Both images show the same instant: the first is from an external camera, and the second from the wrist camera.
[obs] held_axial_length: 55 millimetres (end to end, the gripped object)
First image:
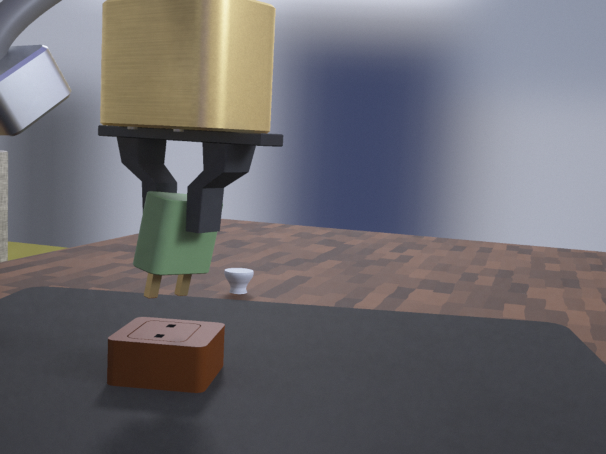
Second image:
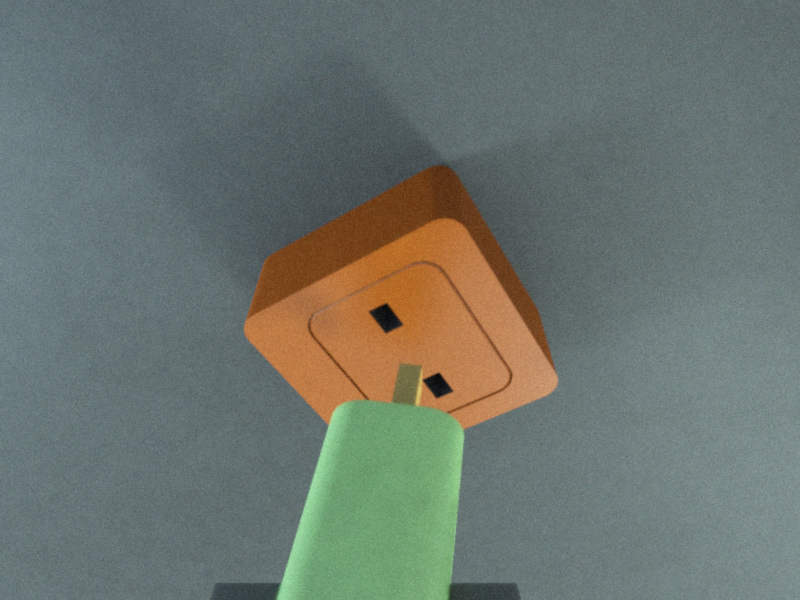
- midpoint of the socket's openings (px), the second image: (413, 353)

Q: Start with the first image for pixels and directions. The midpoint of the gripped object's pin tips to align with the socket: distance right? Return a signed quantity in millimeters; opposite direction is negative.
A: 0.3
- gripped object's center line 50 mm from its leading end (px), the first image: (184, 206)

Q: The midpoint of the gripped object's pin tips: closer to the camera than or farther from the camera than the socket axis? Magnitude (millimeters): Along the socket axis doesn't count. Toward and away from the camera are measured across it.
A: closer, 1.3 mm

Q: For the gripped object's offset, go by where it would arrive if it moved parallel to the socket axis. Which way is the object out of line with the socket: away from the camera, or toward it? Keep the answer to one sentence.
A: It is out of line toward the camera.
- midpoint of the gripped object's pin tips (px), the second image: (410, 414)

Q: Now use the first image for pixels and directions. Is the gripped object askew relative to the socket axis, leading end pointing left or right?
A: left

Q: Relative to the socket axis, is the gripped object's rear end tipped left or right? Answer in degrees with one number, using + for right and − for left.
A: 10

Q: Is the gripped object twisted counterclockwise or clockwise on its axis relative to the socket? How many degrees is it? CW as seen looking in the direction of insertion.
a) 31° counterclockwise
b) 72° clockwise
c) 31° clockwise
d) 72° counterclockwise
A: c

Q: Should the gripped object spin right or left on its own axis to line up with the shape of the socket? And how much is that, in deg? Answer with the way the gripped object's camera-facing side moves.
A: right, 31°
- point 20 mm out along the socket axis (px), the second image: (414, 420)

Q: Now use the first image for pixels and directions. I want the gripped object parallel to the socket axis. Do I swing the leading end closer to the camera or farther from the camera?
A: closer

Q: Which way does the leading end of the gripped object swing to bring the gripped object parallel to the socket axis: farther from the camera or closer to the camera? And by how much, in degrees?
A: closer, 3°
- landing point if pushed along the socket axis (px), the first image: (164, 331)
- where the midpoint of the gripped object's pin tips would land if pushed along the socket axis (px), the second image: (409, 349)
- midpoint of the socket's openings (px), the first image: (165, 330)
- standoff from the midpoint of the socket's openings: 19.4 mm
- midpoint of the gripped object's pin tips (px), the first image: (165, 296)
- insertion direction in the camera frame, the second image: [0.00, -0.58, 0.82]
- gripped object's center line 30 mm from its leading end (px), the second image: (383, 562)

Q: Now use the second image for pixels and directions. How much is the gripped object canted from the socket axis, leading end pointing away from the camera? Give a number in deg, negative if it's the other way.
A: -5

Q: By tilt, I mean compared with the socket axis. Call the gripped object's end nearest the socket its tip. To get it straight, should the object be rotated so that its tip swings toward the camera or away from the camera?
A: Away from the camera
